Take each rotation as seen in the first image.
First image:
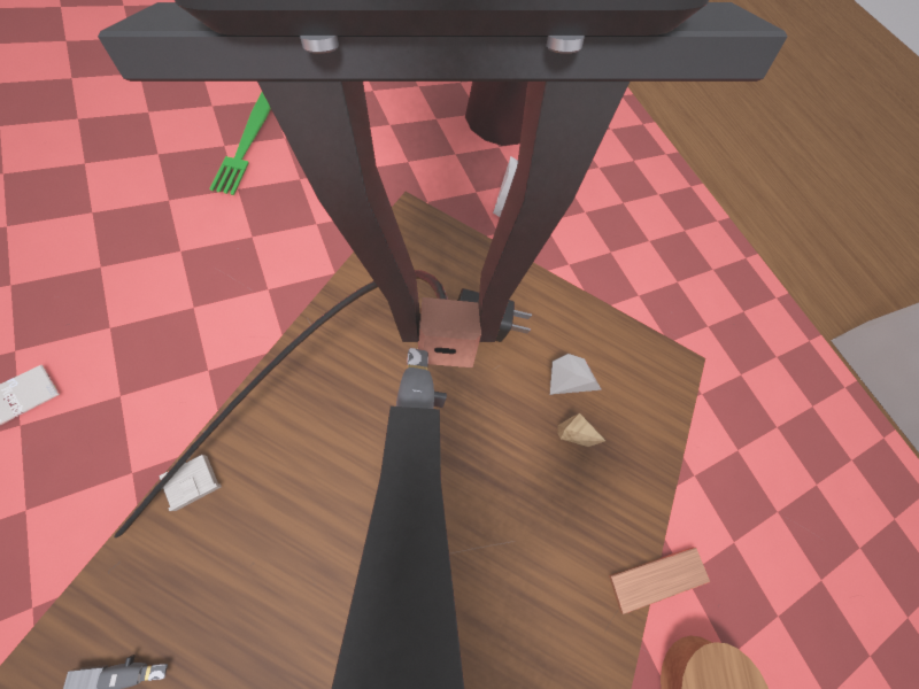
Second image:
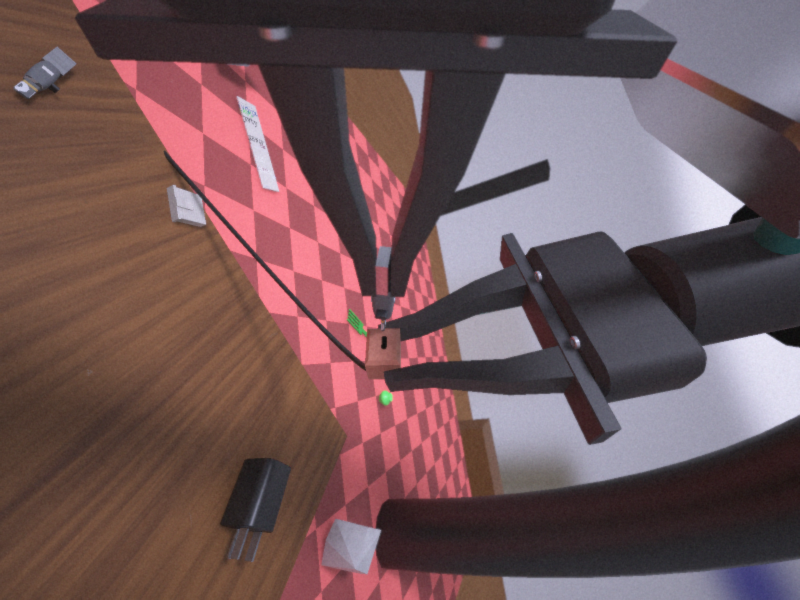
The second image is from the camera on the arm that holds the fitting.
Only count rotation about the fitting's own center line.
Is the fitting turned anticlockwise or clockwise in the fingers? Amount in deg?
7 degrees clockwise
